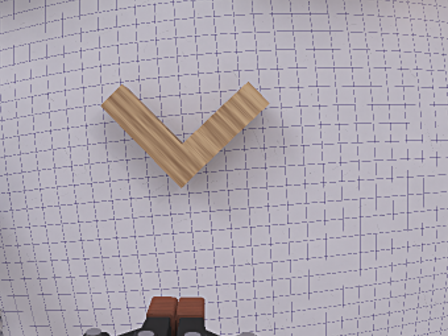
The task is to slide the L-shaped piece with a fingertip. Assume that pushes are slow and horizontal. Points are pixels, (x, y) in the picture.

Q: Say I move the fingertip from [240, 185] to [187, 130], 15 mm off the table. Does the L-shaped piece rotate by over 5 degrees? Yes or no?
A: No
